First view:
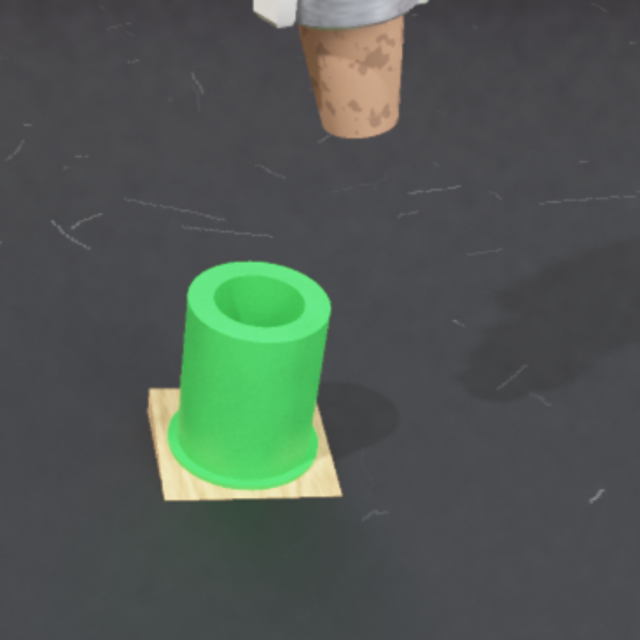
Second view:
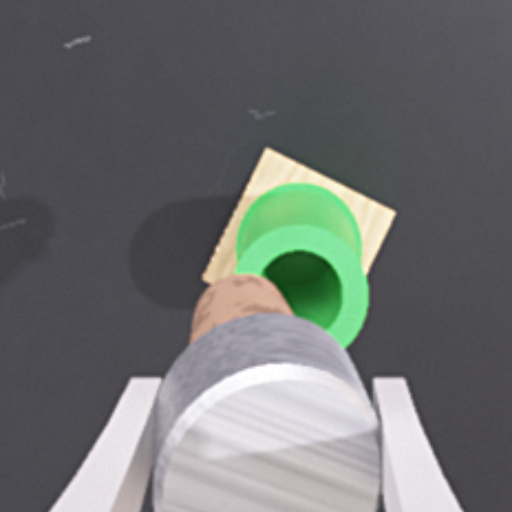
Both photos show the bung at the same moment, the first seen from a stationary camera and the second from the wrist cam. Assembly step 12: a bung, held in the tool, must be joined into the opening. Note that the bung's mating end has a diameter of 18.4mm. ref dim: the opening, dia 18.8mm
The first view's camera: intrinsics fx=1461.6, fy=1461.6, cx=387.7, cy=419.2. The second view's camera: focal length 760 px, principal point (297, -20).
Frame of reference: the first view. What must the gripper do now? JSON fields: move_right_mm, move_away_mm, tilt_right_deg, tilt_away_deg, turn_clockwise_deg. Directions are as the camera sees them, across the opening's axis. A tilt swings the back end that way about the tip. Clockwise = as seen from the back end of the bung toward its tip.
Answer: {"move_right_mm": -14.4, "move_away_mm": 2.9, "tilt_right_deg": 13, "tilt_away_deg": 1, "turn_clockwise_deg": 0}
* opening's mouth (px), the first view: (259, 300)
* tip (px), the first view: (360, 120)
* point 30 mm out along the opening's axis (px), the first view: (275, 171)
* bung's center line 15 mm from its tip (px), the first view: (352, 43)
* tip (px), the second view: (239, 317)
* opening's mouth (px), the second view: (299, 294)
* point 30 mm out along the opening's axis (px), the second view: (299, 354)
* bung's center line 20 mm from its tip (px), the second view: (256, 396)
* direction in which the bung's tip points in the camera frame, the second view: [-0.18, -0.07, 0.98]
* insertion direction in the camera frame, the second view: [0.00, 0.07, 1.00]
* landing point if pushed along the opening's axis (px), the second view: (256, 239)
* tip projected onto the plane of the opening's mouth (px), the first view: (329, 318)
